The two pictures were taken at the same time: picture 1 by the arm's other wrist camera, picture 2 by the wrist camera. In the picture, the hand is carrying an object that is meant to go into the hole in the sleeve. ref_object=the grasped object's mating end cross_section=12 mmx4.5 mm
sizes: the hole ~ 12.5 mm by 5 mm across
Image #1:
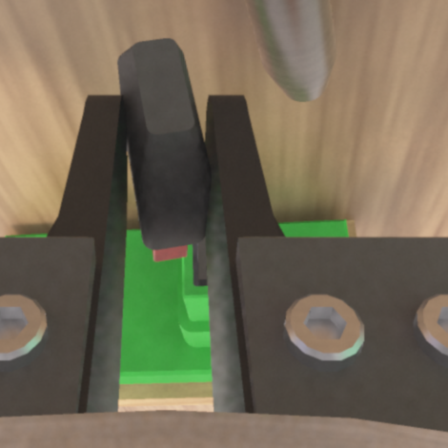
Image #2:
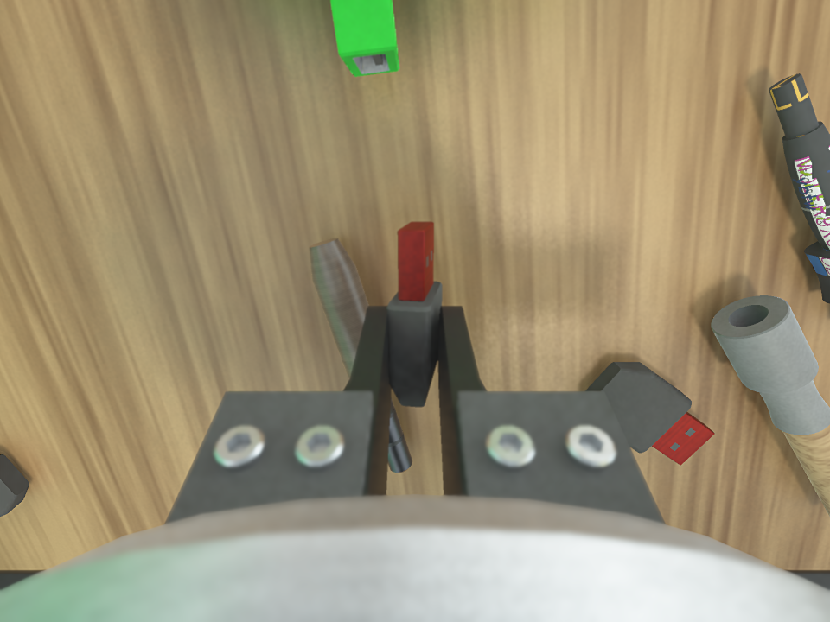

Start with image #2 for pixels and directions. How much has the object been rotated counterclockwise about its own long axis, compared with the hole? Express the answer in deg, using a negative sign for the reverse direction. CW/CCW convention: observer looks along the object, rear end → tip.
10
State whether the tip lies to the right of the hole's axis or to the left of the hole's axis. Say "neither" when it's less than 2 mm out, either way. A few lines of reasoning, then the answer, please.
Tip at [417, 225], hole at [372, 64]
Gap along the axis ≈ 26.4 mm
Pushed straight in, it lands at [397, 52]
Its miss has a component of 26.1 px right
Scale that way ≈ 6.26 px/mm
Offset = 26.1 / 6.26 = 4.2 mm
So: Right
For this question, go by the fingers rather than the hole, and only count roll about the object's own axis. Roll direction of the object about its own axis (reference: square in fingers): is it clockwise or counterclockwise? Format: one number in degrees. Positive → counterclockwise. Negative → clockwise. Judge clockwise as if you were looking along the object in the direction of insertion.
10
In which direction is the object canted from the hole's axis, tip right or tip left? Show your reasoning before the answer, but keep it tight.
Tip at [417, 225]
30 mm back along its center line: [416, 380]
If it were straight, that would be at [434, 379]
The difference has a component of 17.8 px left
At about 5.12 px/mm, that's 17.8 / 5.12 = 3.5 mm
Its rear end leans asin(3.5 / 30) = 7° that way, so its tip points right
So: Right
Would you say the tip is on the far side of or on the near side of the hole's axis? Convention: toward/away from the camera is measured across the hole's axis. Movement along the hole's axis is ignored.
Near side
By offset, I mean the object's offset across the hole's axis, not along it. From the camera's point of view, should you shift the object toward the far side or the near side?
The far side
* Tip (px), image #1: [163, 218]
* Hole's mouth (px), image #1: [207, 250]
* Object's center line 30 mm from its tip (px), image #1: [162, 97]
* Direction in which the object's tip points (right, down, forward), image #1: [0.00, 0.55, 0.84]
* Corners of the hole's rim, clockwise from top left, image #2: [352, 57], [385, 53], [389, 70], [361, 74]
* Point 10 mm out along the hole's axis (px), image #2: [381, 129]
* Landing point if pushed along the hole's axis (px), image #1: [181, 284]
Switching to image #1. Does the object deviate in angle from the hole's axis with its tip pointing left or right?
Left
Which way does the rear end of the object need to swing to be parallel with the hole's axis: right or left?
Left
